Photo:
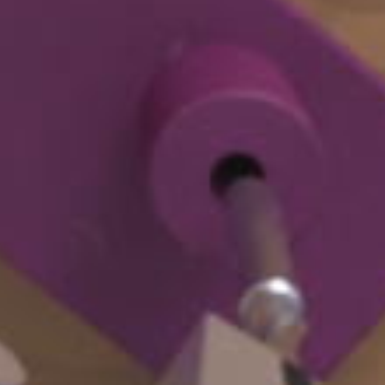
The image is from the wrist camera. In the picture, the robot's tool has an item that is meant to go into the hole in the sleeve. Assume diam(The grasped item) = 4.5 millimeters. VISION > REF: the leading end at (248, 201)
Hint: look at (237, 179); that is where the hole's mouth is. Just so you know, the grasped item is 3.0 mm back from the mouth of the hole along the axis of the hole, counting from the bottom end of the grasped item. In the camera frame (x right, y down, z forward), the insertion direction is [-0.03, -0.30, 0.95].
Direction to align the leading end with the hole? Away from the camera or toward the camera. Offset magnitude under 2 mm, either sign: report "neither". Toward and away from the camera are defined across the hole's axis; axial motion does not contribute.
neither

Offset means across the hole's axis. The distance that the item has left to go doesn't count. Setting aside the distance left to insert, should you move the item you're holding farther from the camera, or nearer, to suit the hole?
Nearer

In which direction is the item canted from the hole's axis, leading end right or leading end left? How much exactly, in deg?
Right, 1.9°
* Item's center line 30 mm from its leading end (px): (274, 325)
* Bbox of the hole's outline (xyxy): [209, 152, 265, 207]
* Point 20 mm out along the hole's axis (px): (259, 247)
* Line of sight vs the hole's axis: 15.6°
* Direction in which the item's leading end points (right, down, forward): [0.00, -0.32, 0.95]
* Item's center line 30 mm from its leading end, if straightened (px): (286, 315)
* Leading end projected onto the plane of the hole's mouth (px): (245, 191)
